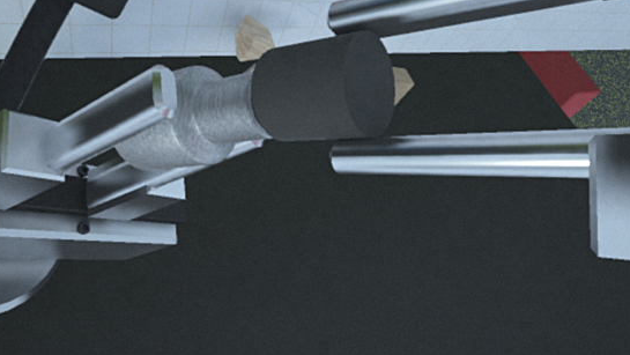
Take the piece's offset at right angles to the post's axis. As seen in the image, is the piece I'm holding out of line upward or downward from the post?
upward

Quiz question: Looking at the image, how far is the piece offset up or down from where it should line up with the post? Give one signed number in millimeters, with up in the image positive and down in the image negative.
+1.5 mm

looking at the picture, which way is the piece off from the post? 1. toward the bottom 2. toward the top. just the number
2

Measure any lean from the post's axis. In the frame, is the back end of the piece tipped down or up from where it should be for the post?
down

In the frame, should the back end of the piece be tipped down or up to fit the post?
up

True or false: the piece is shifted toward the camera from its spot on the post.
True

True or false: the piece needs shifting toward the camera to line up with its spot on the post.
False

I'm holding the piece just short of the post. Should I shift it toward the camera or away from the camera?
I should shift it away from the camera.

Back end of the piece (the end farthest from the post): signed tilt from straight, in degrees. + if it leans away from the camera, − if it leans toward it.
-5°
